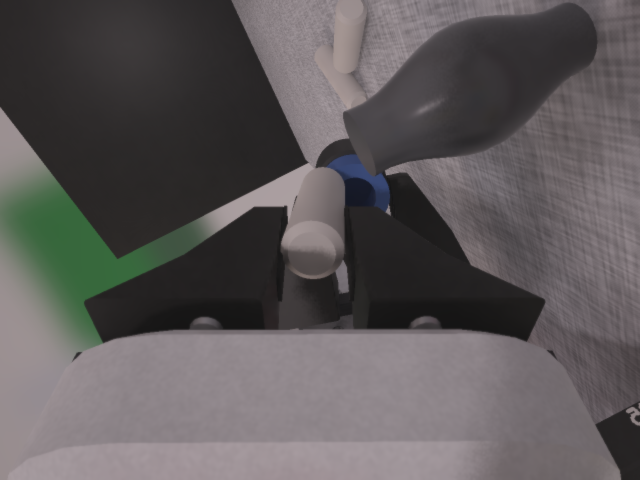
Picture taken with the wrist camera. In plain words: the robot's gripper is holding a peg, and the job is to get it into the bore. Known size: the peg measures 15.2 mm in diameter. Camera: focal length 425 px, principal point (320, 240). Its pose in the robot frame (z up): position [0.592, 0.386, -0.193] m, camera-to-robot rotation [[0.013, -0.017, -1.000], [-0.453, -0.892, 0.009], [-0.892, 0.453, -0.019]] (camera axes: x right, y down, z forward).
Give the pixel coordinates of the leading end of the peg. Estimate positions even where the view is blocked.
(323, 187)
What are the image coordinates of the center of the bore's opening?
(354, 198)
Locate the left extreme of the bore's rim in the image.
(333, 202)
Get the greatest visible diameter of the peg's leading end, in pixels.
32 px
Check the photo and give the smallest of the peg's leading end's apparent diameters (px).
30 px
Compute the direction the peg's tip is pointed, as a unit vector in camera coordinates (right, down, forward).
[0.06, -0.39, 0.92]
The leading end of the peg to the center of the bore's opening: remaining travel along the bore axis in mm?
1 mm
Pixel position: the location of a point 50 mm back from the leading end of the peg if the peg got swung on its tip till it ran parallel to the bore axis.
(326, 246)
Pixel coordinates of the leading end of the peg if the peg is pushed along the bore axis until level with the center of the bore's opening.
(323, 186)
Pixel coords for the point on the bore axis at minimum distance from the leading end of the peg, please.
(354, 198)
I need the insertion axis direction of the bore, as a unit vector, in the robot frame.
[-0.91, 0.37, -0.19]
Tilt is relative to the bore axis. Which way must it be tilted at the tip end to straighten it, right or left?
left
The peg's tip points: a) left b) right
b
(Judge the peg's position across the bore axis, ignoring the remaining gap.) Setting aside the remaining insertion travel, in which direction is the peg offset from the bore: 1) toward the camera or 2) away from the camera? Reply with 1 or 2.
1
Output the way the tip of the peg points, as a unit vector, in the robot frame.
[-0.91, 0.33, -0.25]
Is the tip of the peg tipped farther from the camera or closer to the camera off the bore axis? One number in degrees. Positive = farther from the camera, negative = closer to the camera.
1
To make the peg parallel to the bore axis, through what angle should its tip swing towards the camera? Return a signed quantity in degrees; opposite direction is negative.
1
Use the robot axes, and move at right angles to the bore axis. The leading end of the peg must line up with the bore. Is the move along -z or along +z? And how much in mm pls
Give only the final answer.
-z, 8 mm
